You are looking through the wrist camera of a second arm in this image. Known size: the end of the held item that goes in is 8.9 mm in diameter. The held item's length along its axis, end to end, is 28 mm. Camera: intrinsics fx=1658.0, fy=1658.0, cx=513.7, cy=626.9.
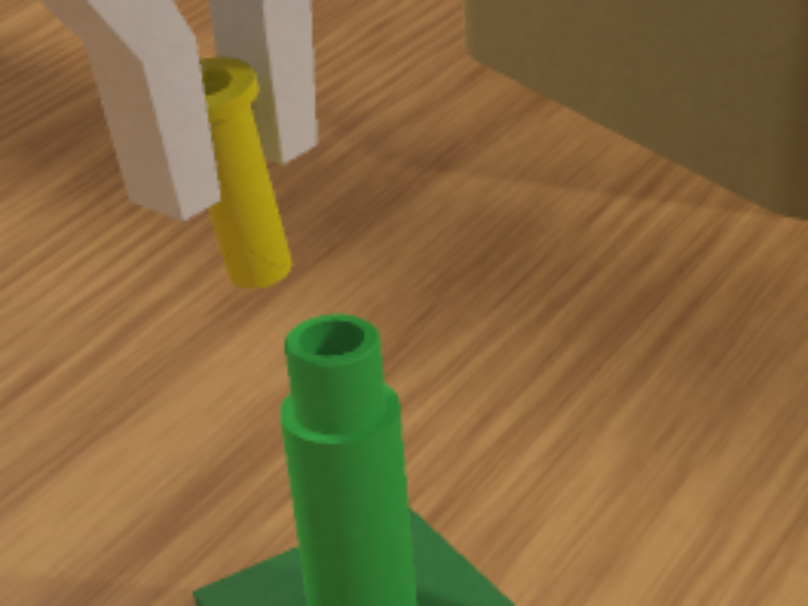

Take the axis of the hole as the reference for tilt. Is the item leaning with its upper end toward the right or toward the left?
Its upper end is leaning toward the left.

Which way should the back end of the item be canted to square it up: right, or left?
It should be canted right.

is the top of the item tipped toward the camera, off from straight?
yes

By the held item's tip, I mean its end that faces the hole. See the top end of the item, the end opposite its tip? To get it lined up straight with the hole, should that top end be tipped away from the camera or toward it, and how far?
Away from the camera, 6 degrees.

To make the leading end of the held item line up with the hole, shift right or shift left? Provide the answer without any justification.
right

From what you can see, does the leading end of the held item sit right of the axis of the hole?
no

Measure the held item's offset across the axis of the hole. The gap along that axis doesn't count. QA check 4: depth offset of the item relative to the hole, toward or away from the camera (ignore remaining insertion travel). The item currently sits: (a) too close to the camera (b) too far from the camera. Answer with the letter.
b

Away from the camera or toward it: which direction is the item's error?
Away from the camera.

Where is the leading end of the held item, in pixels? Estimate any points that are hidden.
[259, 268]

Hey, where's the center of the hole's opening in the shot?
[331, 337]

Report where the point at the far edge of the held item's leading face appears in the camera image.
[257, 250]

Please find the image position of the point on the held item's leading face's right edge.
[291, 262]

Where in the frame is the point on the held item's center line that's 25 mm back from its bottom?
[214, 106]

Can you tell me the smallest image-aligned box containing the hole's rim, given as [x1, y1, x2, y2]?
[299, 320, 364, 355]

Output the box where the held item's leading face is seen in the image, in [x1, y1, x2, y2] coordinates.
[228, 249, 291, 288]

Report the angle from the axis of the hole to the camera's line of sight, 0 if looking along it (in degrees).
58°

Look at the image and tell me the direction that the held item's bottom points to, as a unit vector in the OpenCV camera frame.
[0.12, 0.66, 0.75]

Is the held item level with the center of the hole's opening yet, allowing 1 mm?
no

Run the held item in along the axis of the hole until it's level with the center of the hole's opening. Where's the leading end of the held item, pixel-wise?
[269, 335]
